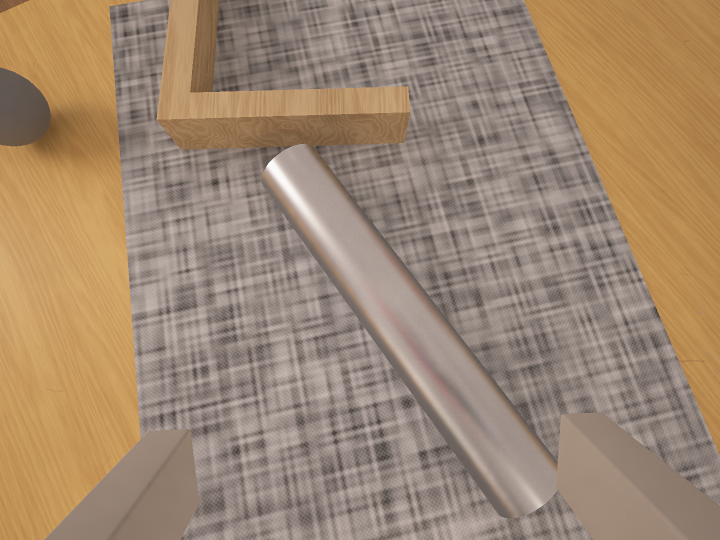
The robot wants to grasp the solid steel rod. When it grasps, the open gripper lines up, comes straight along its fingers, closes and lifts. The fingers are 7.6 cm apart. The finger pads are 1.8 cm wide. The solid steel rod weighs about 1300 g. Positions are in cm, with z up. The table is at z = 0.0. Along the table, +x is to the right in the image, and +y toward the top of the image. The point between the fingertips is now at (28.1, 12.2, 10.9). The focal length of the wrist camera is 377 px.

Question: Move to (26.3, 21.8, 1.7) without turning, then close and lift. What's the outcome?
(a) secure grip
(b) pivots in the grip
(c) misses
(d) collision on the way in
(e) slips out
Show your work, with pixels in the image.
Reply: Open fingertips: (255, 215) and (404, 210)
Their height above the table: 1.7 cm
Way in: clear.
The fingers overlap it by 2.3 cm from their tips.
They meet a corner or a slope.
That's too steep for friction to hold.
Answer: e

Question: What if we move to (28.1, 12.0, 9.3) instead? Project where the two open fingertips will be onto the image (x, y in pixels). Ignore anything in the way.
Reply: (219, 461) and (525, 448)

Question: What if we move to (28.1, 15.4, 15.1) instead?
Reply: (78, 268) and (698, 246)

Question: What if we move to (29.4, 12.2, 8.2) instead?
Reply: (282, 442) and (554, 431)
